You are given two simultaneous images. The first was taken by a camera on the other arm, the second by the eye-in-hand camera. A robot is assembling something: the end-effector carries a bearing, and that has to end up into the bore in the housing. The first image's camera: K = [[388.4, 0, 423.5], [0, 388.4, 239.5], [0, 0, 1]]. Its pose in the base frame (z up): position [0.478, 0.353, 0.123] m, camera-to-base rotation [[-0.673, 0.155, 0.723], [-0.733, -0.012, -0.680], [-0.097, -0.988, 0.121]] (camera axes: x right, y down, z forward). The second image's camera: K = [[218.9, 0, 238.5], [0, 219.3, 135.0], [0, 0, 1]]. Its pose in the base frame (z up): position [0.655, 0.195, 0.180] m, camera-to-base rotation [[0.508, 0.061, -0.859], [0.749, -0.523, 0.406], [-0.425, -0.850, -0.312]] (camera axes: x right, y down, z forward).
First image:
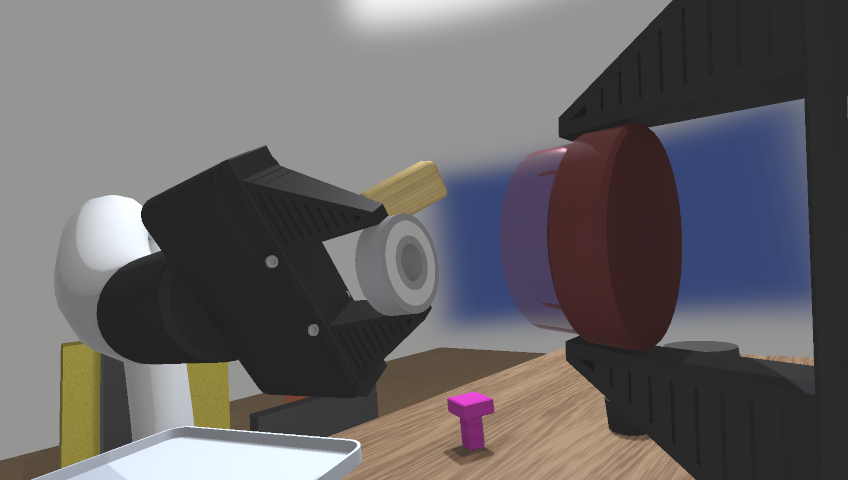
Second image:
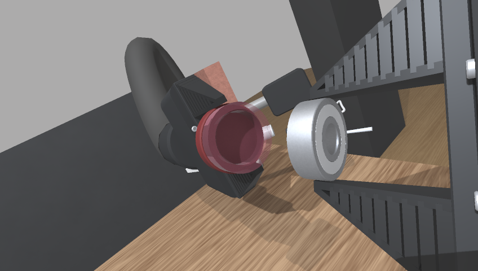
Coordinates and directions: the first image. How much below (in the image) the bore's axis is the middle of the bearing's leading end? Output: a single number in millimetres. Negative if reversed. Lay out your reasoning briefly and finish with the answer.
Leading end at (412, 262), bore at (553, 239)
Gap along the axis ≈ 52.0 mm
Pushed straight in, it lands at (543, 265)
Its miss has a component of 26.6 px toward the bottom of the picture
Scale that way ≈ 3.77 px/mm
Offset = 26.6 / 3.77 = 7.1 mm
Final answer: 7.1

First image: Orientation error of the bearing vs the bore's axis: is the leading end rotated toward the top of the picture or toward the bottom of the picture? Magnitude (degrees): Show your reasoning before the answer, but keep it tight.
Leading end at (412, 262)
10 mm back along its center line: (390, 266)
If it were straight, that would be at (395, 262)
The difference has a component of 4.3 px toward the bottom of the picture
At about 2.67 px/mm, that's 4.3 / 2.67 = 1.6 mm
Its back end leans asin(1.6 / 10) = 9° that way, so its leading end points toward the top of the picture
Final answer: up, 9 deg

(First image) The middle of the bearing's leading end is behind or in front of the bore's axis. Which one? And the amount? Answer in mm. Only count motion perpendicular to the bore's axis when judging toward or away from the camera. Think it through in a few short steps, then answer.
The first image: leading end at (412, 262), bore at (553, 239)
The second image: leading end at (308, 139), bore at (242, 137)
Let g be the gap along the axis, d the offset away from the first image's camera, and s the offset downward in the first image
s ≈ 7.1 mm
In the first image it looks 48.1 mm out along the axis: 0.88 g - 0.48 d + 0.02 s = 48.1
In the second image it looks 30.9 mm out along the axis: 0.46 g - 0.78 d + 0.41 s = 30.9
Solving: g = 51.5 mm, d = -5.5 mm
Final answer: in front, 5.5 mm

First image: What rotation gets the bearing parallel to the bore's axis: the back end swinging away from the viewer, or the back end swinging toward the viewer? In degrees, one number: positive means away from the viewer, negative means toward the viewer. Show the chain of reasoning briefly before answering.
Leading end at (412, 262)
10 mm back along its center line: (390, 266)
If it were straight, that would be at (395, 262)
The difference has a component of 5.3 px toward the viewer
At about 2.1 px/mm, that's 5.3 / 2.1 = 2.5 mm
Its back end leans asin(2.5 / 10) = 14° that way, so its leading end points away from the viewer
Final answer: 14
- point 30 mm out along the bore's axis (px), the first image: (468, 241)
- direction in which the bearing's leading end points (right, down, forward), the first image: [0.83, -0.18, -0.52]
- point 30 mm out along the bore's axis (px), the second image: (267, 135)
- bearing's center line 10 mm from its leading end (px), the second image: (329, 139)
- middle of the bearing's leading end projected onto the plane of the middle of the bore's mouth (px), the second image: (252, 142)
